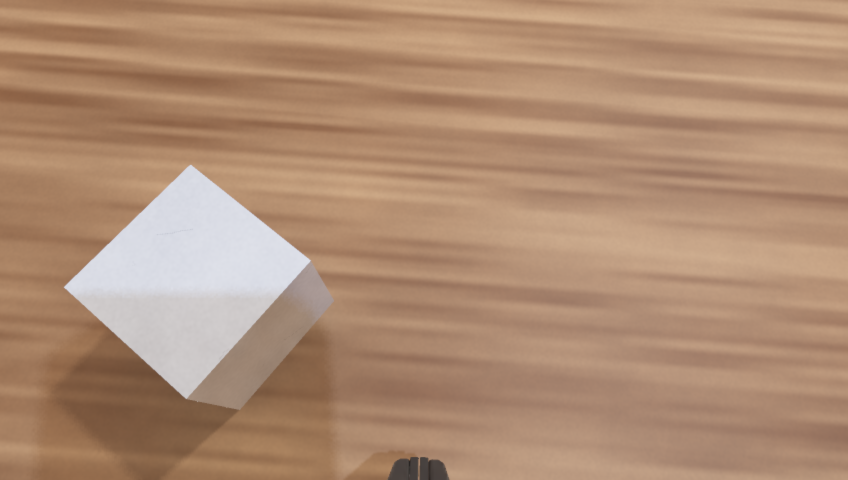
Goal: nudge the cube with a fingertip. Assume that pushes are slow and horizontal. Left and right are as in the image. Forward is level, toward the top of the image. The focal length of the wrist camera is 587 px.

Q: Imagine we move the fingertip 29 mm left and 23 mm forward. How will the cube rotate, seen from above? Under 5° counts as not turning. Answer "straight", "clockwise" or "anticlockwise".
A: straight
